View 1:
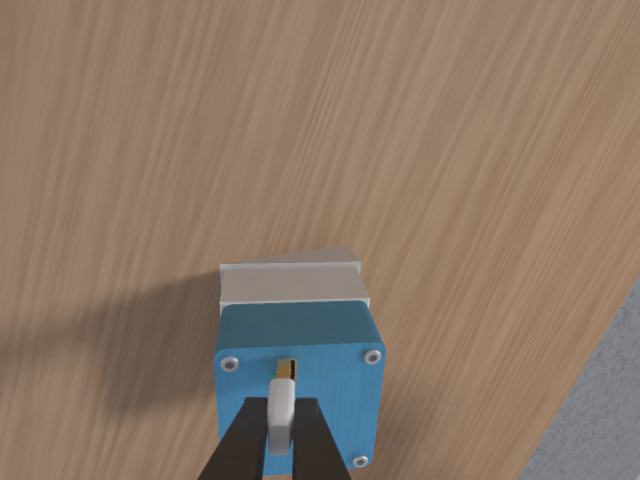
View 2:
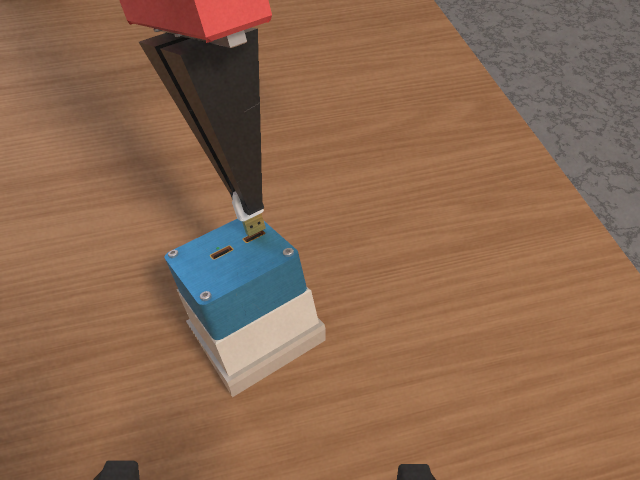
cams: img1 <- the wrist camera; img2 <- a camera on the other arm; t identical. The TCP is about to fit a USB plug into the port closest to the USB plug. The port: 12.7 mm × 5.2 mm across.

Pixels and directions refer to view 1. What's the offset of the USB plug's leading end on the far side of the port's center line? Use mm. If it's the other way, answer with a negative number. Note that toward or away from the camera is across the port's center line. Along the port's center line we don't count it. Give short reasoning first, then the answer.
View 1: tip at (283, 371), port at (287, 374)
View 2: tip at (256, 231), port at (254, 236)
Let g be the gap along the axis, d the offset away from view 1's camera, and s the offset to the right in view 1
s ≈ -1.2 mm
In view 1 it looks -1.1 mm out along the axis: 0.66 g + 0.75 d = -1.1
In view 2 it looks 2.4 mm out along the axis: 0.82 g - 0.21 d - 0.53 s = 2.4
Solving: g = 1.4 mm, d = -2.7 mm
=> -2.7

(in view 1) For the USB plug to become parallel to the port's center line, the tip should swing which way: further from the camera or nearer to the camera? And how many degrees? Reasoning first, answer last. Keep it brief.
Tip at (283, 371)
20 mm back along its center line: (280, 415)
If it were straight, that would be at (287, 416)
The difference has a component of 0.6 px nearer to the camera
At about 2.41 px/mm, that's 0.6 / 2.41 = 0.2 mm
Its tail end leans asin(0.2 / 20) = 1° that way, so its tip points further from the camera
=> 1 deg nearer

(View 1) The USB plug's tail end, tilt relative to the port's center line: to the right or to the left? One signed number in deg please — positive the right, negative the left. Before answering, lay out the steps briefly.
Tip at (283, 371)
20 mm back along its center line: (280, 415)
If it were straight, that would be at (287, 416)
The difference has a component of 6.1 px to the left
At about 3.25 px/mm, that's 6.1 / 3.25 = 1.9 mm
Its tail end leans asin(1.9 / 20) = 5° that way, so its tip points to the right
=> -5
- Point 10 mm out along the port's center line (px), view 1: (289, 395)
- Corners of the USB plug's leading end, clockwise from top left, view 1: (277, 357), (290, 357), (290, 384), (277, 384)
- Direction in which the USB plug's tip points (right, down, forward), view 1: [-0.03, -0.38, 0.92]
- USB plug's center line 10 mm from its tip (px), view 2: (251, 217)
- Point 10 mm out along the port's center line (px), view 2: (250, 223)
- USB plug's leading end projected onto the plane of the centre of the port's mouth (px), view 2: (256, 233)
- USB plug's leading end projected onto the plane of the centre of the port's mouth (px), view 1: (283, 368)
